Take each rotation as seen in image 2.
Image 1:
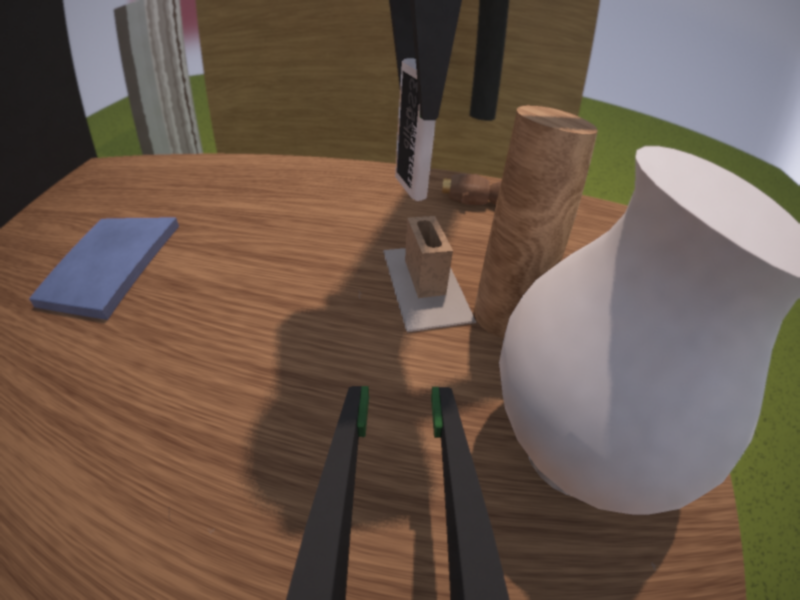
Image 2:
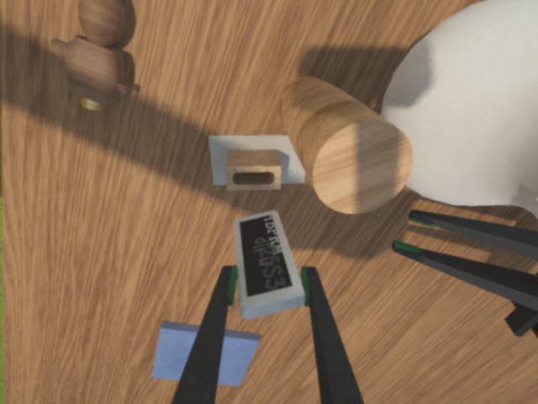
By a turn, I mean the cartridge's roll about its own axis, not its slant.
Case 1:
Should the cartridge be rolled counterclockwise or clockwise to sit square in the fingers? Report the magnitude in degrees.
Clockwise, 11 degrees
